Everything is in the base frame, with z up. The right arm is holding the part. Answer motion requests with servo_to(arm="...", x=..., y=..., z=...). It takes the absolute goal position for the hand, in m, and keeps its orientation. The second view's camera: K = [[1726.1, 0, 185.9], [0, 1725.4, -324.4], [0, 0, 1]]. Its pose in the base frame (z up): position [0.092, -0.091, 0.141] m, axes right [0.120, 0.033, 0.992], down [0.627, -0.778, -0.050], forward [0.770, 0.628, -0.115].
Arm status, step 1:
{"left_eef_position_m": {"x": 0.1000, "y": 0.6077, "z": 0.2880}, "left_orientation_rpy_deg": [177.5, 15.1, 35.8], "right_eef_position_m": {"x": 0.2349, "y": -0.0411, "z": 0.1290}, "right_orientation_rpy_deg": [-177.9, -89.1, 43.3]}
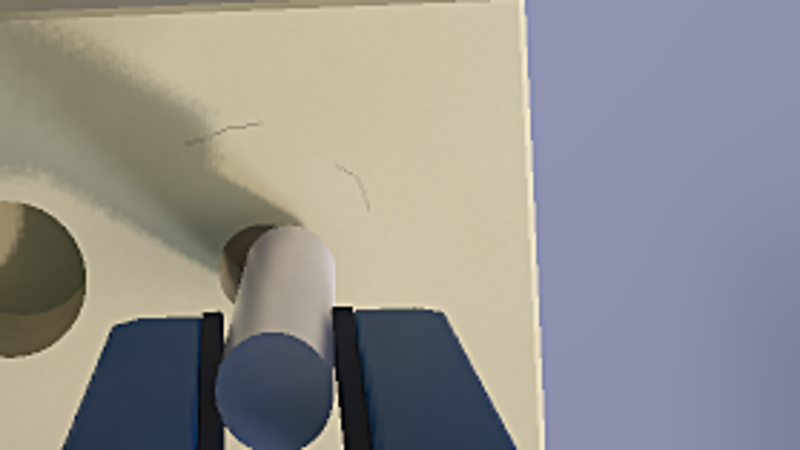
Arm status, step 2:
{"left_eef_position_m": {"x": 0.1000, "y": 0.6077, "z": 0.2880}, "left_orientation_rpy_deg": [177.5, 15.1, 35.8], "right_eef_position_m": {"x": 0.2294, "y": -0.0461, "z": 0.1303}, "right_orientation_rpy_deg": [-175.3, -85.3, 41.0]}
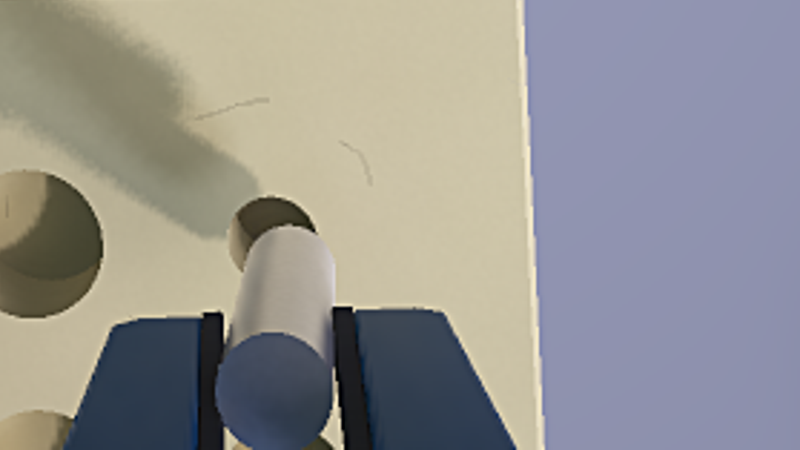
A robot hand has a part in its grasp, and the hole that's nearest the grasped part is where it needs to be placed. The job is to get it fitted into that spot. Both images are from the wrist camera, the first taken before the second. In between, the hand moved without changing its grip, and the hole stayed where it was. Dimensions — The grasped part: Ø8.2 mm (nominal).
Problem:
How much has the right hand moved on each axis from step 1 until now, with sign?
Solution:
{"x": -0.0055, "y": -0.0050, "z": 0.0013}
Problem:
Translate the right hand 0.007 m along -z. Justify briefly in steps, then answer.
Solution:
Now at {"x": 0.2294, "y": -0.0461, "z": 0.1303}
Move by {"x": 0.0000, "y": 0.0000, "z": -0.0070}
x: 0.2294 + 0.0000 = 0.2294
y: -0.0461 + 0.0000 = -0.0461
z: 0.1303 - 0.0070 = 0.1233
Answer: servo_to(arm="right", x=0.2294, y=-0.0461, z=0.1233)
